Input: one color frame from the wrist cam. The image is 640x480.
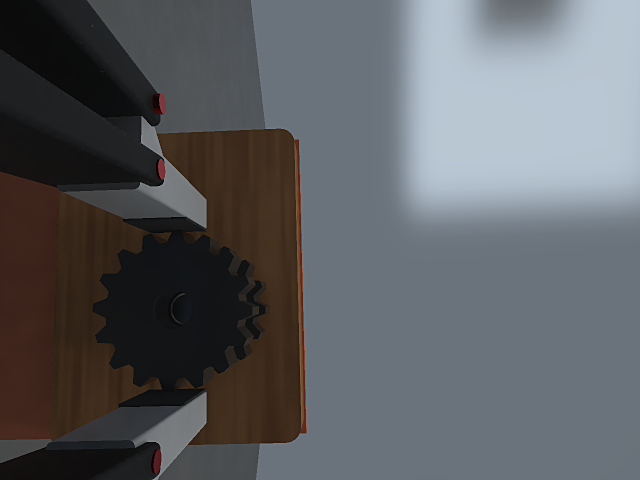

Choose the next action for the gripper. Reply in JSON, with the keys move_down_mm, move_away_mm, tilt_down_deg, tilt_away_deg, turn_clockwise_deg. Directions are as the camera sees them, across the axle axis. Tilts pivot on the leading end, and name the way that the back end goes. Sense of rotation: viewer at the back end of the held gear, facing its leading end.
{"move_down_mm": 0.0, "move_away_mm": 0.4, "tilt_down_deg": 0, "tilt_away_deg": 0, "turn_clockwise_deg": 0}

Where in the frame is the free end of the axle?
(186, 308)

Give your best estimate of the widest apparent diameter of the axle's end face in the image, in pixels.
29 px

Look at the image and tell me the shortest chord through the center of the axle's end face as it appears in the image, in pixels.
28 px

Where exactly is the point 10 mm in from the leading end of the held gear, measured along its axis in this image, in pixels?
(175, 309)

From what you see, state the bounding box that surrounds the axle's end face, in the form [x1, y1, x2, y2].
[172, 294, 200, 323]

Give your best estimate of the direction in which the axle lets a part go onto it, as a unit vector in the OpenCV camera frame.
[0.03, 0.14, 0.99]

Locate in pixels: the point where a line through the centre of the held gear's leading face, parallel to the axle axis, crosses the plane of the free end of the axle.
(187, 308)

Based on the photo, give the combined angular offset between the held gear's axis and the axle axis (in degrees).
0.2°
